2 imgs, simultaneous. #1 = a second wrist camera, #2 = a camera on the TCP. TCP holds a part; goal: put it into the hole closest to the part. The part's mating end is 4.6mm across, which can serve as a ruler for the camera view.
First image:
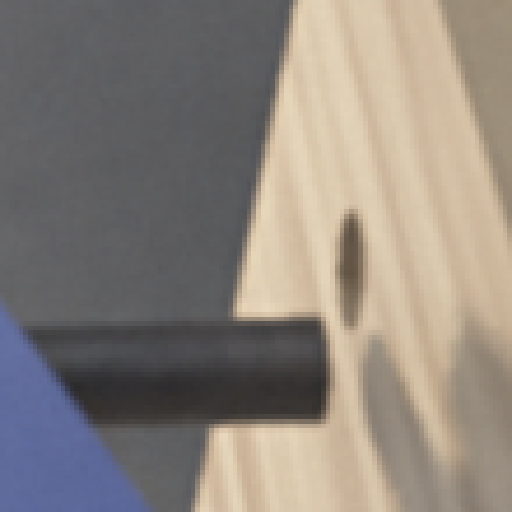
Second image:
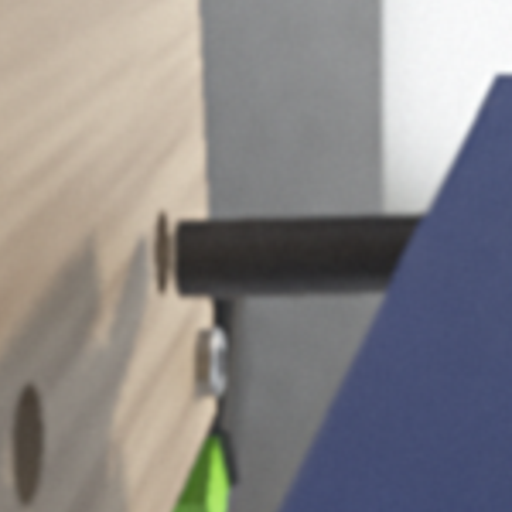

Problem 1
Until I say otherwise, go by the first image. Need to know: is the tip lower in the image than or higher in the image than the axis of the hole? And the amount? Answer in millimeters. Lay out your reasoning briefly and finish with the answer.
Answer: Tip at (320, 369), hole at (350, 270)
Gap along the axis ≈ 1.9 mm
Pushed straight in, it lands at (366, 369)
Its miss has a component of 98.9 px toward the bottom of the picture
Scale that way ≈ 23.57 px/mm
Offset = 98.9 / 23.57 = 4.2 mm
Answer: Lower, 4.2 mm
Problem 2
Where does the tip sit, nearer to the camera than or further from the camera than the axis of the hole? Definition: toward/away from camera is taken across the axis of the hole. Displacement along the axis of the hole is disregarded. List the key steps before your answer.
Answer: The first image: tip at (320, 369), hole at (350, 270)
The second image: tip at (179, 259), hole at (162, 252)
Let g be the gap along the axis, d the offset away from the first image's camera, and s the offset downward in the first image
s ≈ 4.2 mm
In the first image it looks 1.2 mm out along the axis: 0.97 g + 0.23 d = 1.2
In the second image it looks 0.4 mm across the axis (down is positive): -0.87 d - 0.5 s = 0.4
Solving: g = 1.9 mm, d = -2.9 mm
Answer: Nearer
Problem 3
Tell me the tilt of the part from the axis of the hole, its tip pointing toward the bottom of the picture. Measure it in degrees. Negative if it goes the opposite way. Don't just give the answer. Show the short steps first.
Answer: Tip at (320, 369)
10 mm back along its center line: (80, 375)
If it were straight, that would be at (81, 369)
The difference has a component of 6.2 px toward the bottom of the picture
At about 23.87 px/mm, that's 6.2 / 23.87 = 0.3 mm
Its rear end leans asin(0.3 / 10) = 2° that way, so its tip points toward the top of the picture
Answer: -2
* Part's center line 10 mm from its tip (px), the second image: (353, 254)
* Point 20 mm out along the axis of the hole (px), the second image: (493, 252)
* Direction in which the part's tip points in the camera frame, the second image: [-1.00, 0.03, 0.01]
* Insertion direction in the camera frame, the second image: [-1.00, 0.00, 0.00]
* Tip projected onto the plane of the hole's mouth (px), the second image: (146, 259)
